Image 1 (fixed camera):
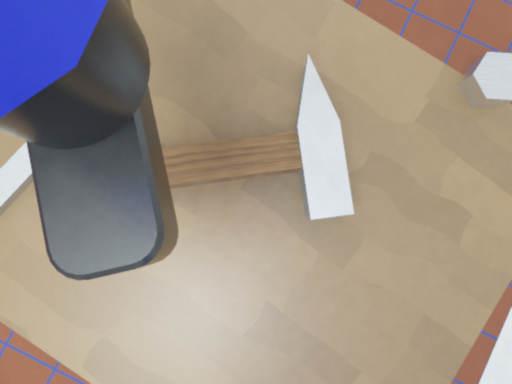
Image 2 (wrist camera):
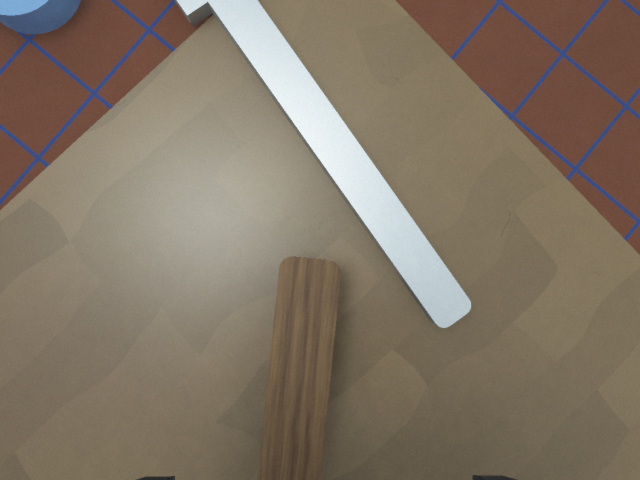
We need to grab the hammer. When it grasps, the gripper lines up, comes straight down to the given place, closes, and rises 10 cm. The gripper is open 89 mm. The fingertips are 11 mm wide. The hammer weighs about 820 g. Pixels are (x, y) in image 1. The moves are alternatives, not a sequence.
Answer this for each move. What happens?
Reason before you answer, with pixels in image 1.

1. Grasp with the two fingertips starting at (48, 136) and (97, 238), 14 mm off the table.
Way in: clear.
The fingers overlap it by 9 mm from their tips.
They meet a corner or a slope.
That's too steep for friction to hold.
Answer: It slips out as the fingers close.

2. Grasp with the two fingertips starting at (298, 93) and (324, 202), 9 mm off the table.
Way in: a finger hits the hammer at (336, 199).
Answer: A finger hits the hammer on the way in.
